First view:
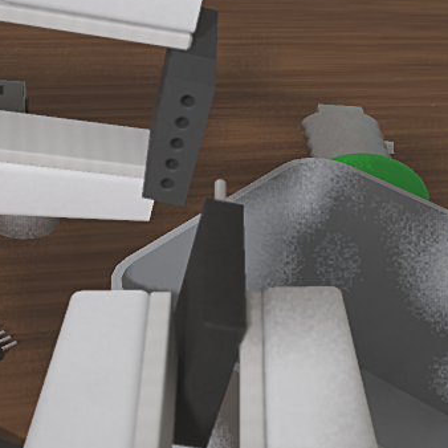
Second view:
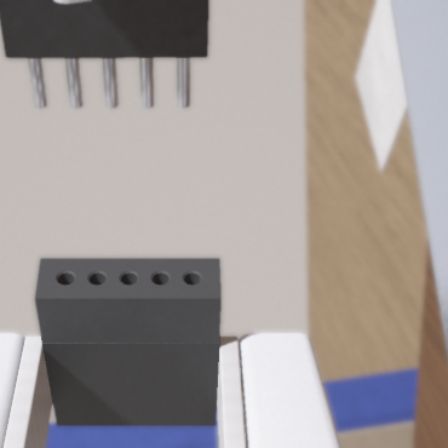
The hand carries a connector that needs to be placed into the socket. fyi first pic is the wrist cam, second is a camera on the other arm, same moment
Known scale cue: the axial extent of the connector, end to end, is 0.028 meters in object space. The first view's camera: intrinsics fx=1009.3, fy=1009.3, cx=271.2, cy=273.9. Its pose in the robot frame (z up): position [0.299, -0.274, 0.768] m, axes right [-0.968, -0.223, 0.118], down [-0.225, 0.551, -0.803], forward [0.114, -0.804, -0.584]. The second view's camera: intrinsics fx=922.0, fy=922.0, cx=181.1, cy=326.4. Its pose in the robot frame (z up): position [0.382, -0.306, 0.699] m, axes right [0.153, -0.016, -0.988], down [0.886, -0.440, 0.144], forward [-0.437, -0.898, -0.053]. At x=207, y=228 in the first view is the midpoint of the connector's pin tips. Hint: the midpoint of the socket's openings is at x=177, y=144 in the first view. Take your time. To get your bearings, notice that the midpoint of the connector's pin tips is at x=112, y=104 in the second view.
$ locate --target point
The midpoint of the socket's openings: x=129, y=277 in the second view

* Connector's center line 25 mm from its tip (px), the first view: x=205, y=370
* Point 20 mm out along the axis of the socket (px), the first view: x=169, y=230
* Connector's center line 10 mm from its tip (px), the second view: x=105, y=10
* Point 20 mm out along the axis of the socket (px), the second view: x=120, y=129
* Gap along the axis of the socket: 19.5 mm
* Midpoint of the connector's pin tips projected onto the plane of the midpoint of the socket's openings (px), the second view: x=121, y=248
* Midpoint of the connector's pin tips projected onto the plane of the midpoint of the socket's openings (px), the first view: x=210, y=145

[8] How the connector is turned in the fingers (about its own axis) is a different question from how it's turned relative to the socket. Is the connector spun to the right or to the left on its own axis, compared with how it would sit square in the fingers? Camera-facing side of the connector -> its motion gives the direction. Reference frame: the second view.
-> Left

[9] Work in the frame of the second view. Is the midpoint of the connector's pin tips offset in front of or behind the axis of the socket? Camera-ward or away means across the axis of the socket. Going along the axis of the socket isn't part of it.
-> Behind
